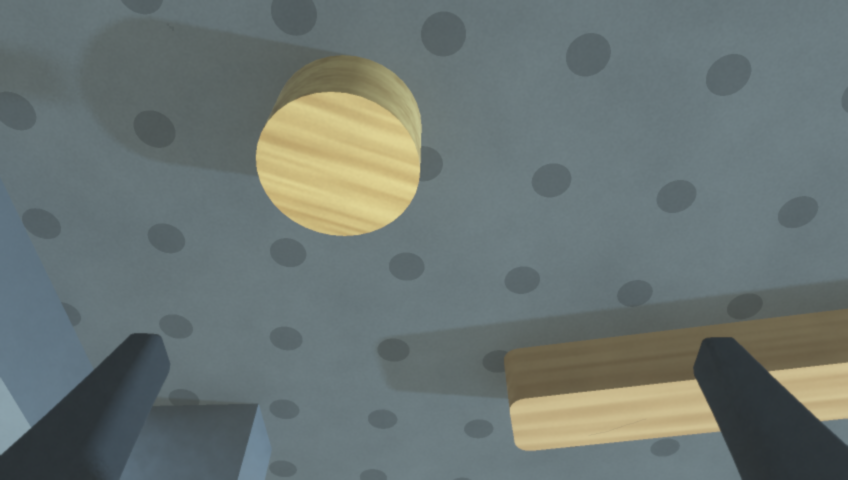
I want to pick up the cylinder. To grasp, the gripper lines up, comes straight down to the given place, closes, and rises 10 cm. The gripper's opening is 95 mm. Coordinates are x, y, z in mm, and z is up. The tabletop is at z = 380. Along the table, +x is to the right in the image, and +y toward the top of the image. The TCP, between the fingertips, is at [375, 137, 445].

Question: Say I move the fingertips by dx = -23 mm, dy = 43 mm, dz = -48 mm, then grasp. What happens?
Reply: The fingers miss it, and close on air.
